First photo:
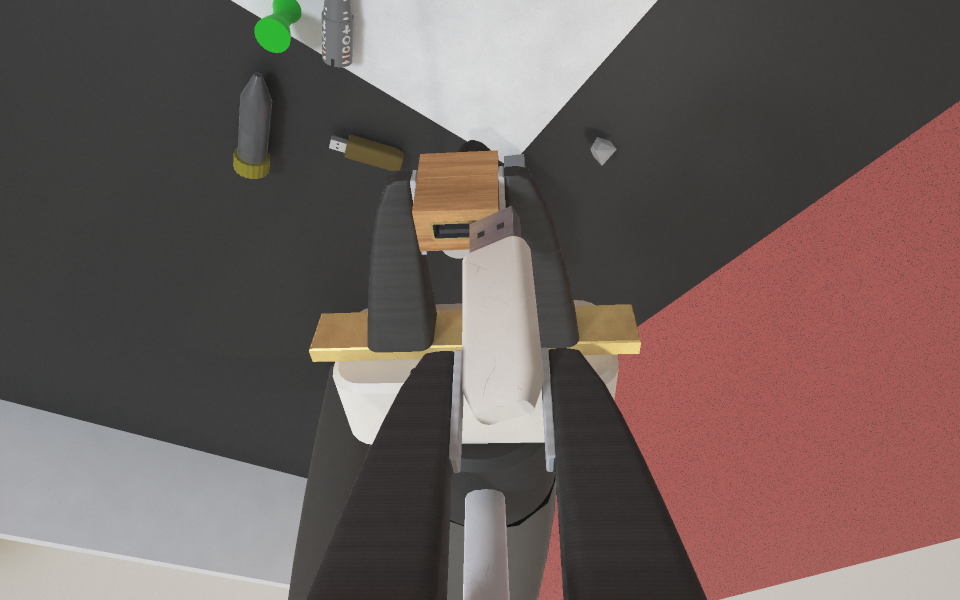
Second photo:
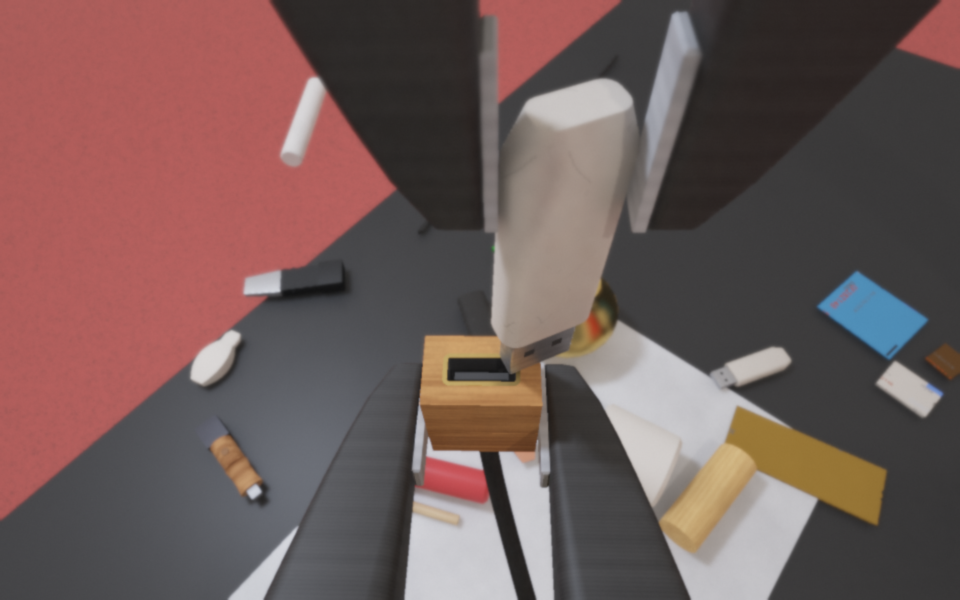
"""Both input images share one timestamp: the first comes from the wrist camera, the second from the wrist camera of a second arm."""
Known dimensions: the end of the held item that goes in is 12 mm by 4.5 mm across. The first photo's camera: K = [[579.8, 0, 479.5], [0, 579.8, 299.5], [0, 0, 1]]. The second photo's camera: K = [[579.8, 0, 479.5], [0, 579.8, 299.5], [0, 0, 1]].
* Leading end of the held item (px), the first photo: (494, 220)
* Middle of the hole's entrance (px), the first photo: (457, 230)
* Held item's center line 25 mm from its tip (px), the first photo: (498, 296)
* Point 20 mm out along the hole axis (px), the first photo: (453, 289)
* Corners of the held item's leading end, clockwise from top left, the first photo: (468, 223), (511, 204), (520, 217), (477, 235)
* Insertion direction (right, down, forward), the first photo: [0.02, -0.76, 0.65]
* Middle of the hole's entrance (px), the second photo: (481, 369)
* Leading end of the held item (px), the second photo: (534, 352)
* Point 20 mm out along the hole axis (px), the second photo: (478, 309)
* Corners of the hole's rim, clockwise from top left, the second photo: (448, 357), (515, 357), (516, 382), (446, 381)
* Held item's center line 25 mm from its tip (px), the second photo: (549, 270)
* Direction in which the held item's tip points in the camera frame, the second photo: [-0.01, 0.55, 0.83]
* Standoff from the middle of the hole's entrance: 0.4 mm
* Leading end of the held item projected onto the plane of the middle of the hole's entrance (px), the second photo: (534, 353)
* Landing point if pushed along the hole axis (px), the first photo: (494, 219)
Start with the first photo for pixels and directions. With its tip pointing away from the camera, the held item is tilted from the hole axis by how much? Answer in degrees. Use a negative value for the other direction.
0
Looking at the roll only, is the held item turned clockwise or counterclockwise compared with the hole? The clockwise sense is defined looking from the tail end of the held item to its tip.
Counterclockwise
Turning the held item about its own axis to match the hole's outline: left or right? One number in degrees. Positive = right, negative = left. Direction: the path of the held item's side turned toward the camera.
26
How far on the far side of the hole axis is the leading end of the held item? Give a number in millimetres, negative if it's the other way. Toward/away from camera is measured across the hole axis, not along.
-4.2
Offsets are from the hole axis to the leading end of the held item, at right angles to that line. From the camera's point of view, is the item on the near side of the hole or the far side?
The near side.
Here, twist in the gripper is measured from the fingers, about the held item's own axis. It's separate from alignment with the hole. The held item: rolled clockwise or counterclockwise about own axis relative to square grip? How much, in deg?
26 degrees counterclockwise
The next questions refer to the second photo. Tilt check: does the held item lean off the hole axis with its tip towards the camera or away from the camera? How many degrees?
0 degrees
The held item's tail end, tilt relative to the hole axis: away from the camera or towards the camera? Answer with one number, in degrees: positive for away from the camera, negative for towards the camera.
0
